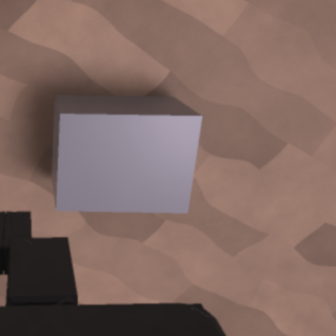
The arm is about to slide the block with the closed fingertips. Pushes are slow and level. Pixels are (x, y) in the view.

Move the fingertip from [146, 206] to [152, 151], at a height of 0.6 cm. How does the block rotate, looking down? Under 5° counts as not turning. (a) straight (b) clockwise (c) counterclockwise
c
